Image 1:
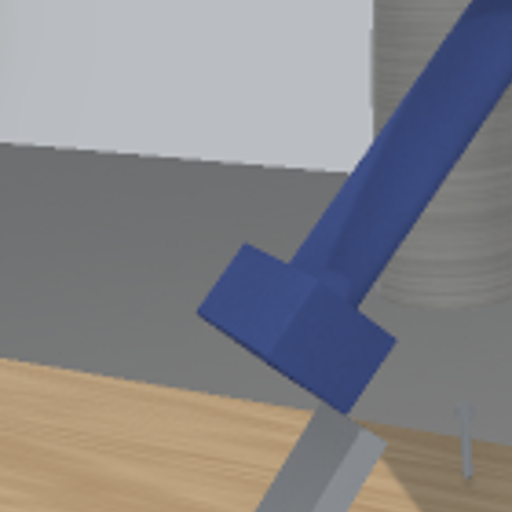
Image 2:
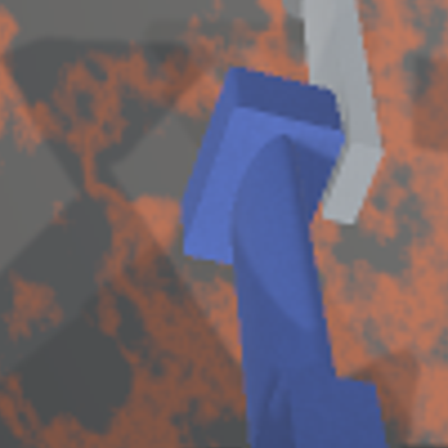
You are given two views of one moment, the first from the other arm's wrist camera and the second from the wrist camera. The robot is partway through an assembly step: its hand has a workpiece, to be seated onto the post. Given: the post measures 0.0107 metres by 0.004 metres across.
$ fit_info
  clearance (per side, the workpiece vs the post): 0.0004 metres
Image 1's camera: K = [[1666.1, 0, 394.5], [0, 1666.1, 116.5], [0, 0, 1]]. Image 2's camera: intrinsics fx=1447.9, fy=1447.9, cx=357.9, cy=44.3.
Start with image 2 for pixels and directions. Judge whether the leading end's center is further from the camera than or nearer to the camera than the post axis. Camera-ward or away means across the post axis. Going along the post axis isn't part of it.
Nearer
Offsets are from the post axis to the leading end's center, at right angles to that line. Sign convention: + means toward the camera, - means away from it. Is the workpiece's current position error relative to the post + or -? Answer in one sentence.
The error is +.
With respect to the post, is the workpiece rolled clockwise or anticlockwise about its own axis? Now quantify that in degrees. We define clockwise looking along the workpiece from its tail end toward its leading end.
0 degrees
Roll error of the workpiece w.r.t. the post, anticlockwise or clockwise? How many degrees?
0 degrees
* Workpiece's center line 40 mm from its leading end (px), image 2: [287, 380]
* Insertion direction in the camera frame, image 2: [-0.07, -0.44, 0.90]
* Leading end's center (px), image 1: [268, 363]
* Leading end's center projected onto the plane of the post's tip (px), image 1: [265, 367]
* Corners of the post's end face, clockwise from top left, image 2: [351, 141], [384, 150], [353, 225], [321, 217]
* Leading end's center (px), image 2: [257, 148]
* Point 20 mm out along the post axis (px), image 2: [366, 285]
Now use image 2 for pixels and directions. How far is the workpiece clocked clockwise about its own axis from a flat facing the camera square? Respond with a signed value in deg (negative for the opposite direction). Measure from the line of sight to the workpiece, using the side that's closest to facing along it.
24
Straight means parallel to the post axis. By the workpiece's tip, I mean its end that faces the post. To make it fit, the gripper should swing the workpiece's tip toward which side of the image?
Right
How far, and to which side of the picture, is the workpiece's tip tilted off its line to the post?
3° to the left
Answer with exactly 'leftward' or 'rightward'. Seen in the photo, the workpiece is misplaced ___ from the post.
leftward
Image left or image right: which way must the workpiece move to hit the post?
Image right
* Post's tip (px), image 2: [352, 184]
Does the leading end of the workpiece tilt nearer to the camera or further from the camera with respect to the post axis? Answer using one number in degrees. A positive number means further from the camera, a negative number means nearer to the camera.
-1
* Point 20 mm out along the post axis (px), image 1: [448, 265]
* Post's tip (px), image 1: [354, 421]
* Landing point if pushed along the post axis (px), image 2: [257, 146]
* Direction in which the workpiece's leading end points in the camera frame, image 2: [-0.13, -0.45, 0.88]
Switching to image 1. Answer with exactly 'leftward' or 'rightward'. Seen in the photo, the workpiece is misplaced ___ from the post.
leftward
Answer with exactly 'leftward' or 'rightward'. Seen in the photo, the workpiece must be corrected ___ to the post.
rightward
